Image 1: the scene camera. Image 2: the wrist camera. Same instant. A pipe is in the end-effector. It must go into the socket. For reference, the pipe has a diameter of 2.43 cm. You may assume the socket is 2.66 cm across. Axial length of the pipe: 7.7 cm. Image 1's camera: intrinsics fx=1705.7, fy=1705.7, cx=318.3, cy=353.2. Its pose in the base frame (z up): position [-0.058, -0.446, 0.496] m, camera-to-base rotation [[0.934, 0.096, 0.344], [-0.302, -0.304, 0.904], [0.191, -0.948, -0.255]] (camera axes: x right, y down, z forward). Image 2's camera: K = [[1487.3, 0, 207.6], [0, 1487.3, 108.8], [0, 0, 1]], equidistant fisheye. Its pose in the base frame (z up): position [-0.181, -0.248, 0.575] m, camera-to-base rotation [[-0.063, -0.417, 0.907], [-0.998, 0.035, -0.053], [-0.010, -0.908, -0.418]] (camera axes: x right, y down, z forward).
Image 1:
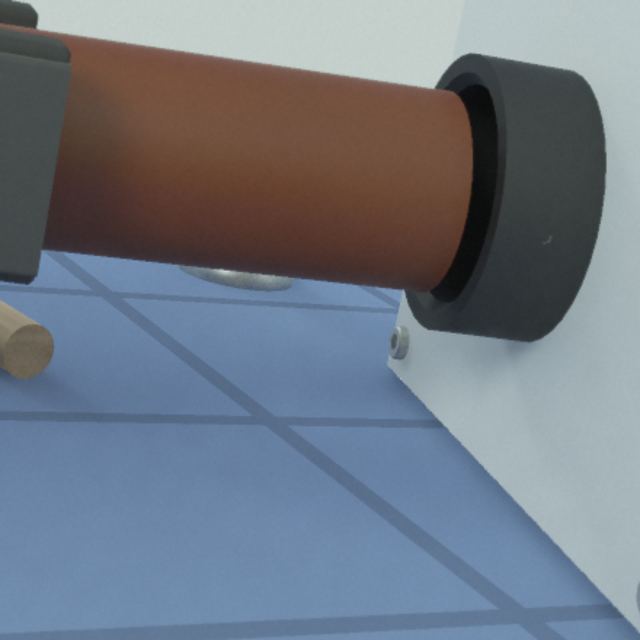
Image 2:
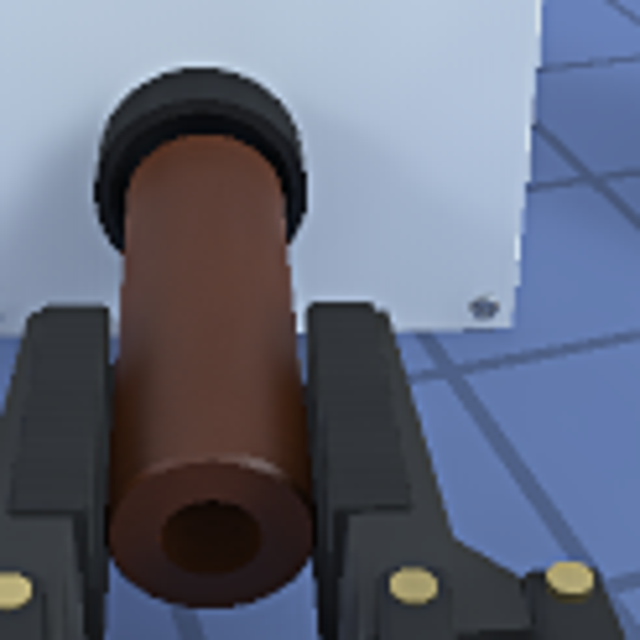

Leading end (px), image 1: (433, 192)
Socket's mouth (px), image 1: (449, 192)
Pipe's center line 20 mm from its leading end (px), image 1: (273, 171)
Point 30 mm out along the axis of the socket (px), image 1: (208, 155)
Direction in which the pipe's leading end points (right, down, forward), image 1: [0.95, 0.09, 0.29]
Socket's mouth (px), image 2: (201, 196)
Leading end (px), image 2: (204, 203)
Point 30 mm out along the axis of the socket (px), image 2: (201, 297)
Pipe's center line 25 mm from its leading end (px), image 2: (206, 290)
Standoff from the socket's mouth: 0.0022 m
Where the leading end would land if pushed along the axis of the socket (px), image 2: (204, 197)
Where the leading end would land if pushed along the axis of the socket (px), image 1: (450, 194)
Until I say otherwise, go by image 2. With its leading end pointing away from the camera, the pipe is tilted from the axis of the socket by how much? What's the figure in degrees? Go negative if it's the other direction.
-1
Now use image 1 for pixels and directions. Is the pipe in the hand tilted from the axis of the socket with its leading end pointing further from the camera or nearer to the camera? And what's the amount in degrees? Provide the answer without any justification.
0°
